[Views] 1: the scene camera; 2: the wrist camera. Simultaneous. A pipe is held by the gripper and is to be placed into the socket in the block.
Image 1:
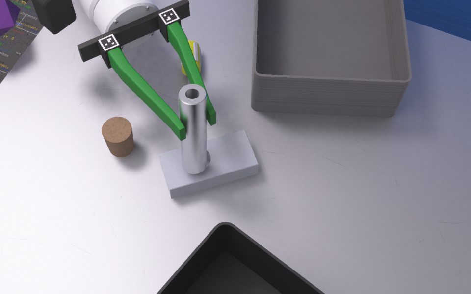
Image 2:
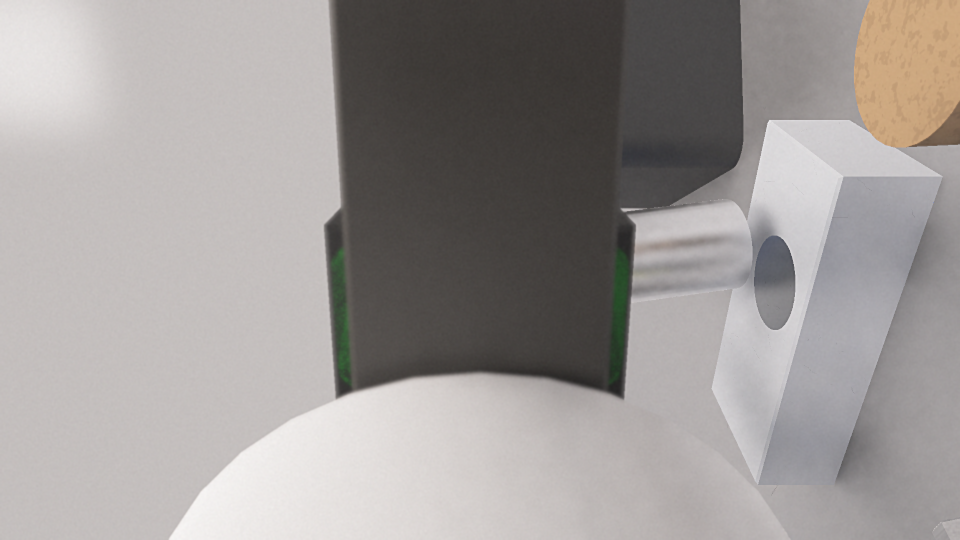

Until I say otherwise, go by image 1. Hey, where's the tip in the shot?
(194, 163)
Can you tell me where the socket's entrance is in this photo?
(198, 158)
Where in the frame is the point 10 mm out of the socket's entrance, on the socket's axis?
(198, 153)
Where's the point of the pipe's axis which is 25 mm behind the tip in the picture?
(193, 148)
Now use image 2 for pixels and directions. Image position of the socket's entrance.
(773, 282)
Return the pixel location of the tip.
(729, 243)
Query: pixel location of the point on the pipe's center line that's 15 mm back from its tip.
(677, 250)
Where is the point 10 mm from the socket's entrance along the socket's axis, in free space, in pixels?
(736, 282)
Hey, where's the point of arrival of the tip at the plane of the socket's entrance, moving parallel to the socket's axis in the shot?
(765, 243)
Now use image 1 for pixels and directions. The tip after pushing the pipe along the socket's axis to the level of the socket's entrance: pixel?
(194, 168)
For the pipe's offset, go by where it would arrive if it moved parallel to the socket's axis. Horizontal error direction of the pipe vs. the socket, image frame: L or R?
L
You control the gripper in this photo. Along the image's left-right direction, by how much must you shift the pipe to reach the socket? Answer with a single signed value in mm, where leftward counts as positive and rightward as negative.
-5 mm
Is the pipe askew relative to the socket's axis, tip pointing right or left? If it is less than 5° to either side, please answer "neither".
neither
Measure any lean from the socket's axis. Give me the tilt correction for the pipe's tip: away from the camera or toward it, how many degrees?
Away from the camera, 9°
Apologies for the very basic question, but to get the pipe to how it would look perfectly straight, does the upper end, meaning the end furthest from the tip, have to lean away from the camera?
No
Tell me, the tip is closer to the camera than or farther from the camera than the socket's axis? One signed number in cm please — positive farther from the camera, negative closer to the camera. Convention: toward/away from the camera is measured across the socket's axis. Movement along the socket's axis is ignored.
-1.1
